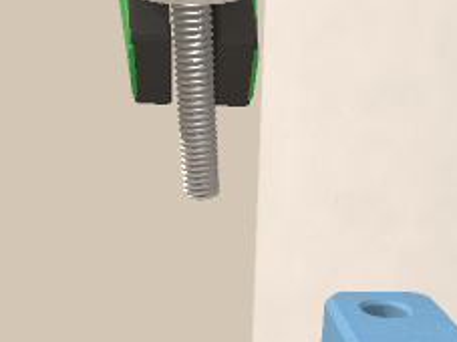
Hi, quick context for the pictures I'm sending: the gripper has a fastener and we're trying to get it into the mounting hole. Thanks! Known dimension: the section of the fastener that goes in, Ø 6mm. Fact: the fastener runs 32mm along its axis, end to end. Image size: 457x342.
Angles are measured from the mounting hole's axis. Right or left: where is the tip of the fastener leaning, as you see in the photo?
right
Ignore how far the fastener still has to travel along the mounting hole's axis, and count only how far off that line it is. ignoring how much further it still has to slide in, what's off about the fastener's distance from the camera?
it's too far
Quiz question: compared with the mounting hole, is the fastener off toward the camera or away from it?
Away from it
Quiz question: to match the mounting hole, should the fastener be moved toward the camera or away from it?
Toward it
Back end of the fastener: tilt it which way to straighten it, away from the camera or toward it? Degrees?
Away from the camera, 10.3°
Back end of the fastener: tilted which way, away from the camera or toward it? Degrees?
Toward the camera, 10.3°
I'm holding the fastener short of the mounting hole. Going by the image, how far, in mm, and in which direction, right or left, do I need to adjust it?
29.5 mm, right
